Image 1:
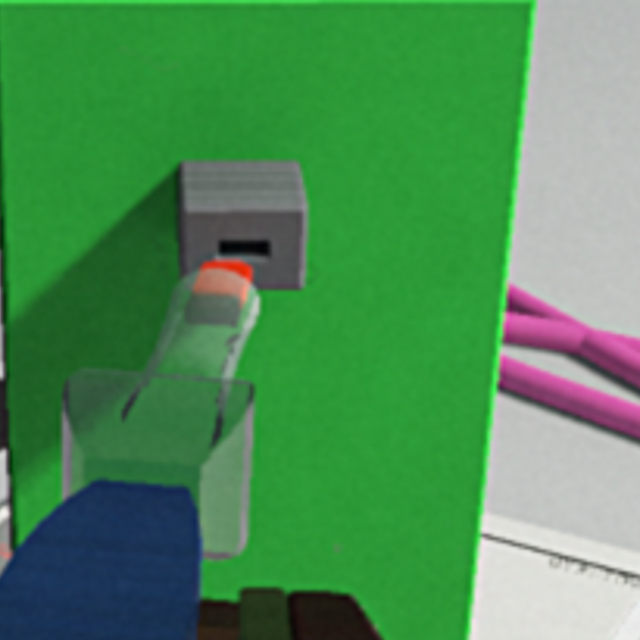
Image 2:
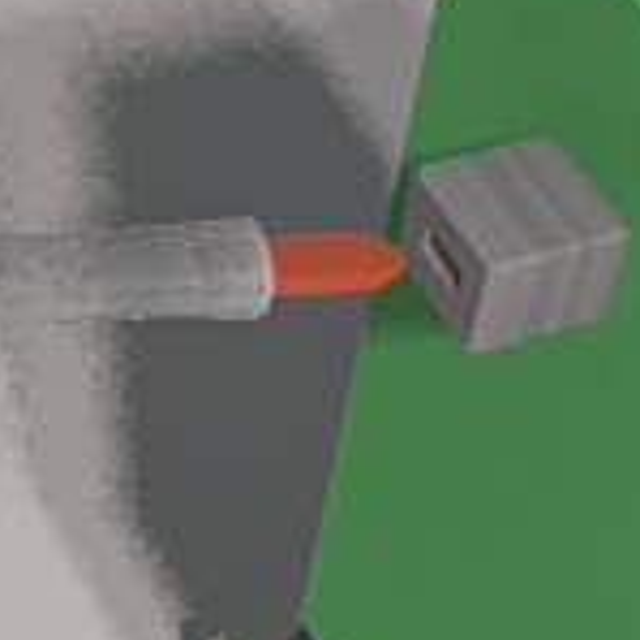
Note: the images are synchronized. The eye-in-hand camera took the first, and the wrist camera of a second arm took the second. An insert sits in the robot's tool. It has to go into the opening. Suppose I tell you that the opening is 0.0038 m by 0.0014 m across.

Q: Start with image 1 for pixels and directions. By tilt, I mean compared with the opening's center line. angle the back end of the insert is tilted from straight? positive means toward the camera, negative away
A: +7°
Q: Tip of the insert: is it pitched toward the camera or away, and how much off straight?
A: Away, 7°
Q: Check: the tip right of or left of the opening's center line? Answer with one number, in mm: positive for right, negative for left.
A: -1.1
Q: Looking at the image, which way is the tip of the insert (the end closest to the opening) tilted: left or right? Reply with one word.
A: right
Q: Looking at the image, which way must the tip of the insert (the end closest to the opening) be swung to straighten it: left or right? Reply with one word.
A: left
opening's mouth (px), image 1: (243, 250)
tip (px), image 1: (229, 263)
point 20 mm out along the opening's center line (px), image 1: (259, 374)
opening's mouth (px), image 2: (441, 261)
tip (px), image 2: (398, 259)
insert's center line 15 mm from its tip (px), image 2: (147, 272)
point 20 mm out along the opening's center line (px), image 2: (120, 347)
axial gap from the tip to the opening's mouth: 2.2 mm
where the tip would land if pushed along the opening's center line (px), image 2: (431, 250)
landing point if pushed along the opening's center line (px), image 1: (228, 251)
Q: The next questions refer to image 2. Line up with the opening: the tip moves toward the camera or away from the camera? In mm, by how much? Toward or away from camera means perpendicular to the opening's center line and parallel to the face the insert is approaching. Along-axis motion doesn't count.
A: 0.8 mm toward
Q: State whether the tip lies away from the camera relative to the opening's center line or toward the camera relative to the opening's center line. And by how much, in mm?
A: 0.8 mm away
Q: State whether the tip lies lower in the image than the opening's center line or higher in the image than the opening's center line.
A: higher
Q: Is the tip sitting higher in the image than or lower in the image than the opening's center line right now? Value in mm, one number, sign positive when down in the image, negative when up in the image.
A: -0.7
